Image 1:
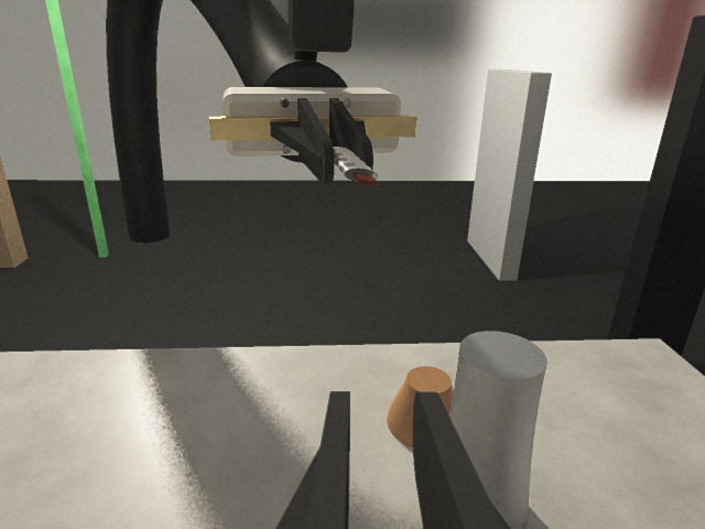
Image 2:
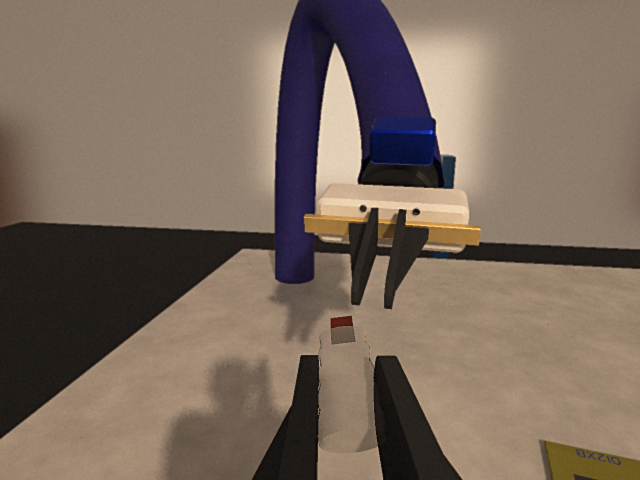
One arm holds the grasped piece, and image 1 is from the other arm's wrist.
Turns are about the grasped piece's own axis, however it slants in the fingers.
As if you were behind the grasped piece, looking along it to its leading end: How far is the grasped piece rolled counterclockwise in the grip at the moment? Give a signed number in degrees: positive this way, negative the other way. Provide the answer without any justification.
+8
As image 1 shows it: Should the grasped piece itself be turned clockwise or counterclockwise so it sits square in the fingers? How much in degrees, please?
Counterclockwise, 8 degrees
